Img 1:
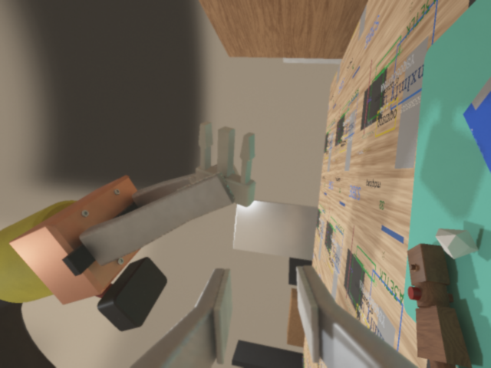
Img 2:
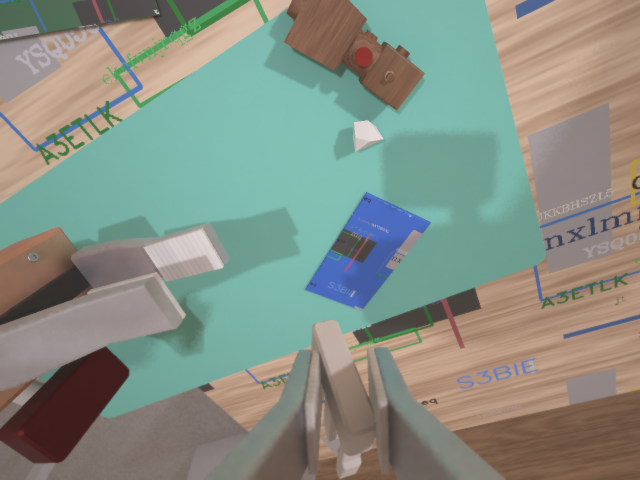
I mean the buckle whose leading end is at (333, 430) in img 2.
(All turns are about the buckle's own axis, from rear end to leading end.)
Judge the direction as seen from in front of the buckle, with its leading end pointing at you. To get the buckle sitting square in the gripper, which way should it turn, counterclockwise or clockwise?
Counterclockwise
